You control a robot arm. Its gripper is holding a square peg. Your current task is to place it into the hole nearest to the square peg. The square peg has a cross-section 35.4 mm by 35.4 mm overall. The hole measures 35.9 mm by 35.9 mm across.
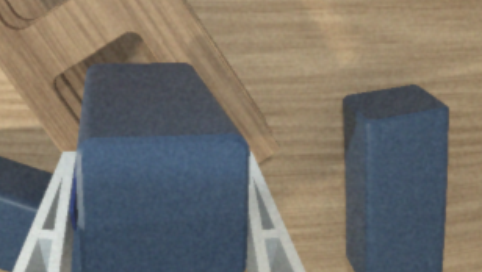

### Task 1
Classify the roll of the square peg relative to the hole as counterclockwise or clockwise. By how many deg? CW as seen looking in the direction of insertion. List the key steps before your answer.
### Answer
Across its leading end, its midline runs from (90, 115) to (191, 114)
Matched to the hole, that would run from (99, 142) to (183, 87)
So it's rolled about 33° clockwise
Answer: 33° clockwise
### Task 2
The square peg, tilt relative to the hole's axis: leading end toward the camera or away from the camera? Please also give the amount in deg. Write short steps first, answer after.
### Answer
If it were straight, the square peg would be seen about 19° from end-on
It's seen about 16° from end-on
Its back end leans 19 - 16 = 3° toward the camera, so its leading end points away from the camera
Answer: 3° away
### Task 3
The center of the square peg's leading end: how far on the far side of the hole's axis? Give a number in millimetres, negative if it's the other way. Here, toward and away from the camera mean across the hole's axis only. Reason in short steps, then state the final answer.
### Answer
Leading end at (141, 115), hole at (120, 97)
Gap along the axis ≈ 13.4 mm
Pushed straight in, it lands at (142, 102)
Its miss has a component of 1.9 px away from the camera
Scale that way ≈ 2.73 px/mm
Offset = 1.9 / 2.73 = 0.7 mm
Answer: 0.7
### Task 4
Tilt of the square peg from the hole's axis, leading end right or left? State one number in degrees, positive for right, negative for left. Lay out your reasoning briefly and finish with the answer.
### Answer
Leading end at (141, 115)
50 mm back along its center line: (153, 168)
If it were straight, that would be at (136, 179)
The difference has a component of 15.0 px right
At about 4.02 px/mm, that's 15.0 / 4.02 = 3.7 mm
Its back end leans asin(3.7 / 50) = 4° that way, so its leading end points left
Answer: -4
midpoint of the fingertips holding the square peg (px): (157, 163)
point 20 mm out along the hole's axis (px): (117, 116)
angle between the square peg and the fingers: 28°
